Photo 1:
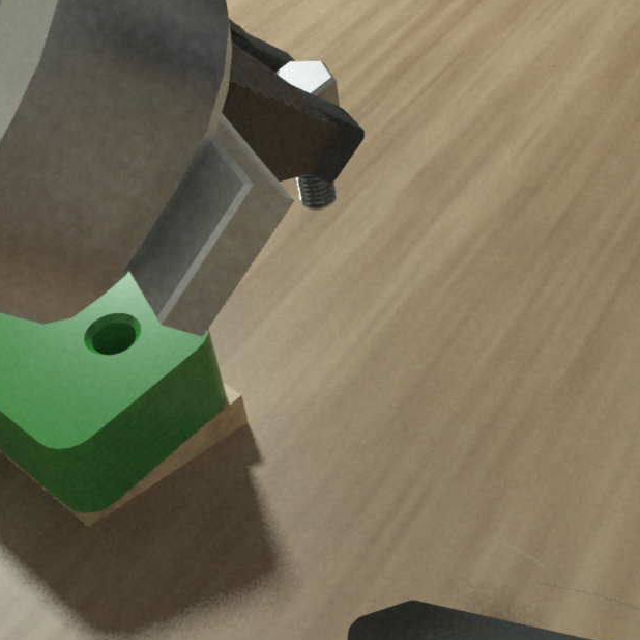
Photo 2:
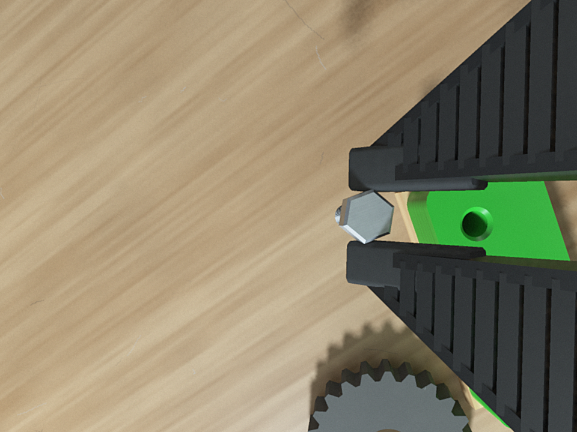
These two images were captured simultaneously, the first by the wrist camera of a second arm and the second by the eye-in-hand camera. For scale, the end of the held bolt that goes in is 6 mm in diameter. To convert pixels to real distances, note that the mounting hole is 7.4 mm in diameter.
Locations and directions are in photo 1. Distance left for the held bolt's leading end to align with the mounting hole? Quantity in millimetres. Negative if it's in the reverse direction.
+37.8
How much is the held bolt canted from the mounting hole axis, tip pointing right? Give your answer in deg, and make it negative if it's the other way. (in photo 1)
-0.3
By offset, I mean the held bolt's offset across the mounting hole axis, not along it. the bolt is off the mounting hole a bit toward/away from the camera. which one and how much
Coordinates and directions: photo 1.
away, 8.0 mm
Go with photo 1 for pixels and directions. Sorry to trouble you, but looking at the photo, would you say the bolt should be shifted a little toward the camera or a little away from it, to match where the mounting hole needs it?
toward
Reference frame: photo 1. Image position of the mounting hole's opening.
(112, 333)
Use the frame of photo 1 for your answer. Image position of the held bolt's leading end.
(318, 199)
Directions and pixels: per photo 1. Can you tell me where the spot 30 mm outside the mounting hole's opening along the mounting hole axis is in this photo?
(64, 192)
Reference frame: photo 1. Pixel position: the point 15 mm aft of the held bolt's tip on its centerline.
(307, 124)
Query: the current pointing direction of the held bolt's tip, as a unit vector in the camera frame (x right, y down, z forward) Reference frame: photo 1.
[0.19, 0.72, 0.67]
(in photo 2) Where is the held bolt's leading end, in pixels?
(346, 216)
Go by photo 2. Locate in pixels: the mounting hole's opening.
(476, 224)
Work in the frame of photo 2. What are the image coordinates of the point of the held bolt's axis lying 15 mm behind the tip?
(359, 216)
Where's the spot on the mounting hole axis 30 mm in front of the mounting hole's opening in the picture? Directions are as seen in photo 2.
(548, 227)
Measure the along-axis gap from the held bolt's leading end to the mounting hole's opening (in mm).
10.6
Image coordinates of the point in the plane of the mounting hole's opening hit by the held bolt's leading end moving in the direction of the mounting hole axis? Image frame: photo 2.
(338, 215)
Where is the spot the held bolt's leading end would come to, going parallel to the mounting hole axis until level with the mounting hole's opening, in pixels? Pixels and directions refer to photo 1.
(326, 247)
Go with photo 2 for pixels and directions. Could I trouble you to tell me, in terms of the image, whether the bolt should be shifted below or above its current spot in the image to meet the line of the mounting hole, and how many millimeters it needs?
Below, 0.6 mm
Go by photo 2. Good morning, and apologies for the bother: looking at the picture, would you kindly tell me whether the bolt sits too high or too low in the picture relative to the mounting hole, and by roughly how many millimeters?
Too high, by 0.6 mm
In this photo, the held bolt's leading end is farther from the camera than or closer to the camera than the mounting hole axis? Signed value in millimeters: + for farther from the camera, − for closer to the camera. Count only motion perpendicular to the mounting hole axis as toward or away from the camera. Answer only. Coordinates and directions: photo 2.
-38.7
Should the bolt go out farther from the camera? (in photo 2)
Yes
